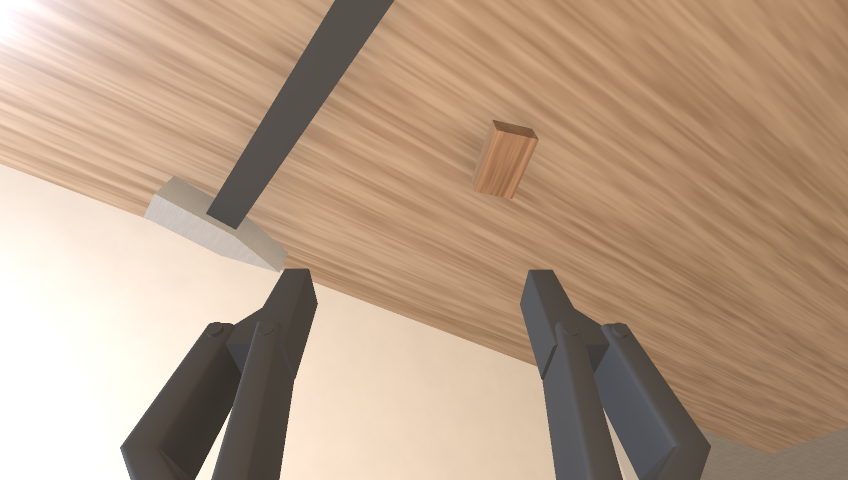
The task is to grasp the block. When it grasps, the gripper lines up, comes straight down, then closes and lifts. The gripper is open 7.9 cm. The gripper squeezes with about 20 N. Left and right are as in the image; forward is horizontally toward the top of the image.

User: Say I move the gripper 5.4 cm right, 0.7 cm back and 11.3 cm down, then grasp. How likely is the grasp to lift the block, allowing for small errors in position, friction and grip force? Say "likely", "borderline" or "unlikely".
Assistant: borderline

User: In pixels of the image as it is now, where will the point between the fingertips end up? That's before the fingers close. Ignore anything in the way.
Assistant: (504, 165)

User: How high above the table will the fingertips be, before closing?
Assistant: 1.5 cm
